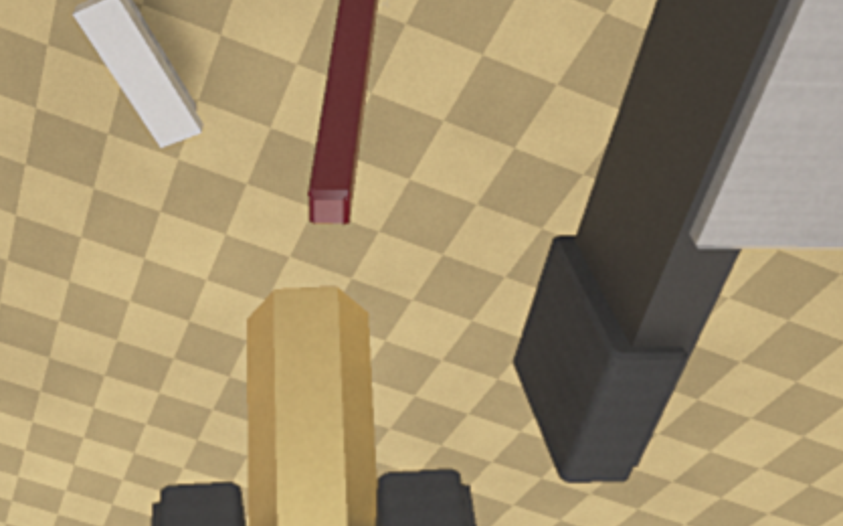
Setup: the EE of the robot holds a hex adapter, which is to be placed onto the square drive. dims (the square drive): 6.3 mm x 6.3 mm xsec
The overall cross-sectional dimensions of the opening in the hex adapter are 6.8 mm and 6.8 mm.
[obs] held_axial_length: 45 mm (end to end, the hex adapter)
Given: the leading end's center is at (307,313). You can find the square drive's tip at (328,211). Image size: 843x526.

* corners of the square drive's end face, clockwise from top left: (310,197), (345,198), (346,225), (311,224)
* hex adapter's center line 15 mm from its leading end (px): (310,426)
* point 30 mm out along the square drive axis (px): (306,362)
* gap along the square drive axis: 34.0 mm
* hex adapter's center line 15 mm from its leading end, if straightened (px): (292,408)
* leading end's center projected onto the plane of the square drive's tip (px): (333,136)

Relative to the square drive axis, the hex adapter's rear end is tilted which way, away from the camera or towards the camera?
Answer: away

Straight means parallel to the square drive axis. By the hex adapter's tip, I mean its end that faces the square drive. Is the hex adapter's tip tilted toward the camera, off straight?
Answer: Yes.

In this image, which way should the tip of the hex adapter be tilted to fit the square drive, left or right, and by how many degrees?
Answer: Right, 9 degrees

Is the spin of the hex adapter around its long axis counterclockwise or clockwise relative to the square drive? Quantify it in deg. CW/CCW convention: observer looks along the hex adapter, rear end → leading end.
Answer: 1° clockwise

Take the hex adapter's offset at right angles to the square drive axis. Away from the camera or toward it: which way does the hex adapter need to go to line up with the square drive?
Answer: away

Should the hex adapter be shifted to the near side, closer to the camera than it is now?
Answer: No
